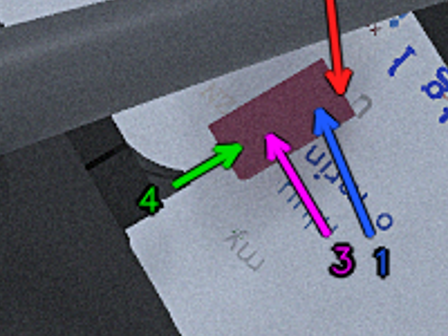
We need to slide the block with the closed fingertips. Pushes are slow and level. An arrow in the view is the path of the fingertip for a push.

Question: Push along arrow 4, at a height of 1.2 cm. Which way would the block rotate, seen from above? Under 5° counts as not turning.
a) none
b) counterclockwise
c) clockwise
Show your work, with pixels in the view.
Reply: The push goes from (175, 184) to (237, 148).
In the view, it goes mostly right.
The center of mass is at (284, 120).
The push's line passes through the center of mass.
Pushing right, through the center of mass, slides it with almost no turn.
Answer: a
